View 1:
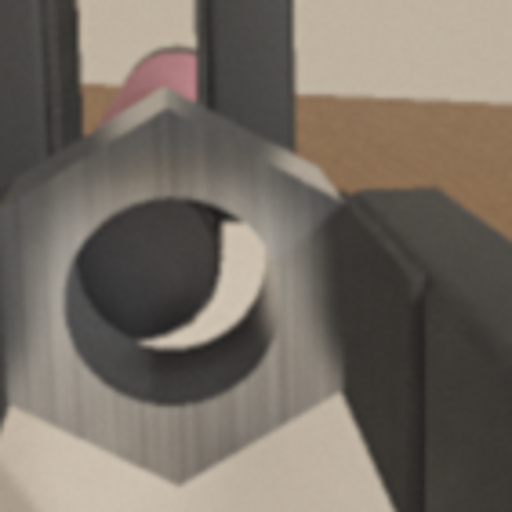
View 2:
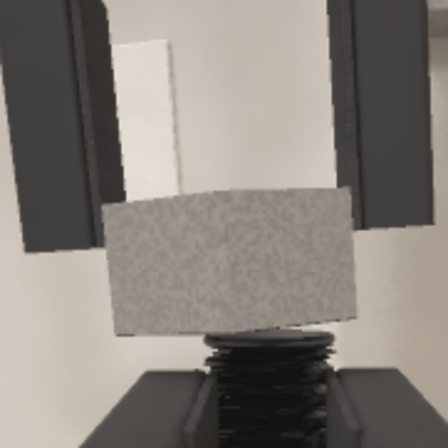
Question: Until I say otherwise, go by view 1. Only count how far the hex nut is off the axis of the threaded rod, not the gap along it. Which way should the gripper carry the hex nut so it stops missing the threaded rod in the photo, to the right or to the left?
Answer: It should carry it to the left.
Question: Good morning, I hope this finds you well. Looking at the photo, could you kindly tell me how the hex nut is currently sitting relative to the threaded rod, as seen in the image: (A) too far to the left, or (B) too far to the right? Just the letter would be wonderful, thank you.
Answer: B
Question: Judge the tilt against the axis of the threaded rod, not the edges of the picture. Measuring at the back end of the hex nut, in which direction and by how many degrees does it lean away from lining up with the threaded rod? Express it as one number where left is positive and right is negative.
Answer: -2.9°
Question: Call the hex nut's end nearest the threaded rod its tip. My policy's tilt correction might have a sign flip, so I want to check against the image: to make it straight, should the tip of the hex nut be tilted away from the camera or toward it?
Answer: The tip should be tilted toward the camera.
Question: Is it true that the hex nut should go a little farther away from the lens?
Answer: Yes
